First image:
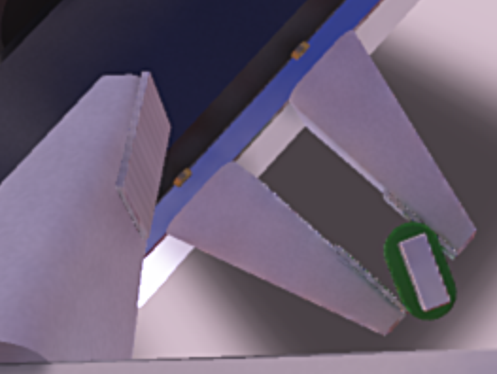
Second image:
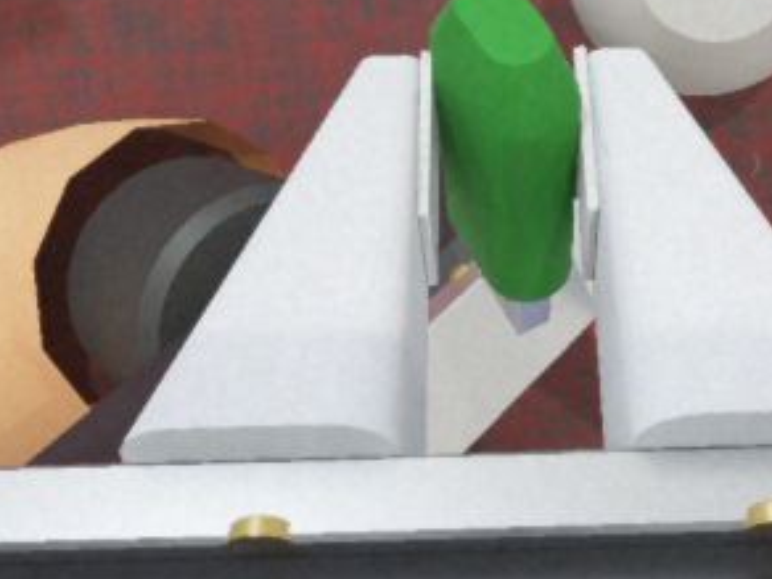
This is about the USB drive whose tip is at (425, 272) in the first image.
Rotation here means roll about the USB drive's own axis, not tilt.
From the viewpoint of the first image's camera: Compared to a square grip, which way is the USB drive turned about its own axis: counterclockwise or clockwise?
clockwise
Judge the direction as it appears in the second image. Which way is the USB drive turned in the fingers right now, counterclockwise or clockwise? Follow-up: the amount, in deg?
counterclockwise, 28 deg
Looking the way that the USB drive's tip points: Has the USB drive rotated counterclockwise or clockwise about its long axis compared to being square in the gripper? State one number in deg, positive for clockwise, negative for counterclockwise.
-28
